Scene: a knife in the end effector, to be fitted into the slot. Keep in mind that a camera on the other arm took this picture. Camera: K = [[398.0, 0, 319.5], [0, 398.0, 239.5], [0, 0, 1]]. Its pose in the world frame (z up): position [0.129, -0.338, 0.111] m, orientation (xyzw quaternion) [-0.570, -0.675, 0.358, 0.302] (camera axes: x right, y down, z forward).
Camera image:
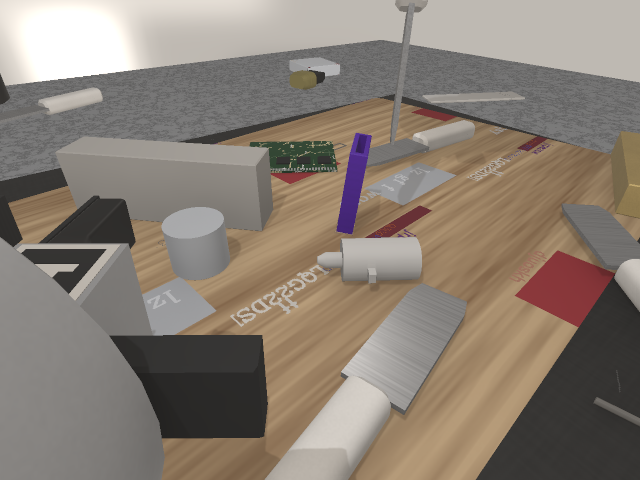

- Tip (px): (391, 143)
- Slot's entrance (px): (361, 143)
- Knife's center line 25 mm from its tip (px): (399, 85)
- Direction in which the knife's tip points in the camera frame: [-0.08, 0.94, 0.32]
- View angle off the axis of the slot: 69°
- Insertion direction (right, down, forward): [-0.12, 0.81, 0.57]
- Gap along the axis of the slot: 3.1 mm
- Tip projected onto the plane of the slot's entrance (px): (390, 149)

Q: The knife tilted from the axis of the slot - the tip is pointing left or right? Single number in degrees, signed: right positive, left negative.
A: 5

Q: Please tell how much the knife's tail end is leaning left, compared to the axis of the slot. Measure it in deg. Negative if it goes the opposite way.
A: 5

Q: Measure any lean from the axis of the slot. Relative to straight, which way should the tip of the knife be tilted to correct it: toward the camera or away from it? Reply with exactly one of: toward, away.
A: away

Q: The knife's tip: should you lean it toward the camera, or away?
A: away

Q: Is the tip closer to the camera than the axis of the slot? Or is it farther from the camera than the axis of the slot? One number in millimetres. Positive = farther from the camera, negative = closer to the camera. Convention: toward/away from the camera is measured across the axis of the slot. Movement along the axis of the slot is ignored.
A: -0.2

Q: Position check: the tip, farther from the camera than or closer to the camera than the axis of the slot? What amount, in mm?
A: 0.2 mm closer

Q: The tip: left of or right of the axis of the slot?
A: Right

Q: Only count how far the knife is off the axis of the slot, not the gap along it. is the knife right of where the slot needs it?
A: yes

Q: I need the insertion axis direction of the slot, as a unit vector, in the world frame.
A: [0.00, -0.12, -0.99]

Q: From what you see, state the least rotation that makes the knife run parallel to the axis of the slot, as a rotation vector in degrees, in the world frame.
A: [-5, 16, -2]

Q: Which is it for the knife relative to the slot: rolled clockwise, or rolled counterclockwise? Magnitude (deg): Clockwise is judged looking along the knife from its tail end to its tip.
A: 0°
